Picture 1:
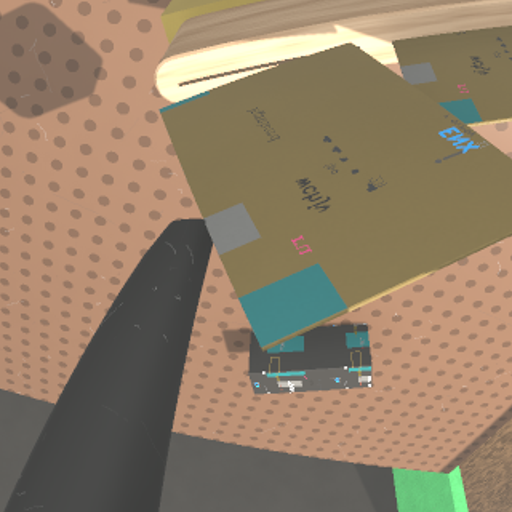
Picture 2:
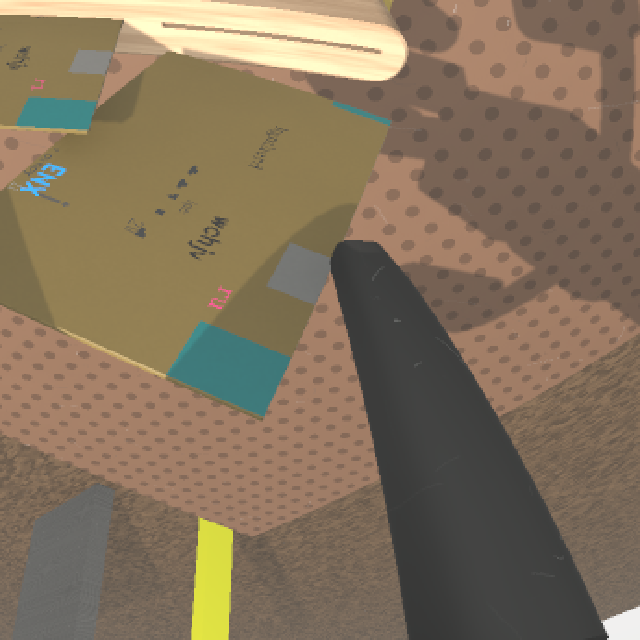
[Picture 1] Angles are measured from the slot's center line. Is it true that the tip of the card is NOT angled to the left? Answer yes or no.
no
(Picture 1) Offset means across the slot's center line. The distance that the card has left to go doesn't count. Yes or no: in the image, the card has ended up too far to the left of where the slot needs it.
Yes
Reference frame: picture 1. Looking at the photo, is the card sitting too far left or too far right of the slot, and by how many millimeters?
Too far left, 2 mm
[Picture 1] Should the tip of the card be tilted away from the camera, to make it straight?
No
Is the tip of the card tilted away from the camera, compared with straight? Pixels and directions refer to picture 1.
Yes
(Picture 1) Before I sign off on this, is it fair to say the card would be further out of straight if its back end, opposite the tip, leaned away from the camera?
No
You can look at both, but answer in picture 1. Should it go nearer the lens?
No
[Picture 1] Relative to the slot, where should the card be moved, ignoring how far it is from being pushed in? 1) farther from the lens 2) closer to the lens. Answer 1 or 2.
1
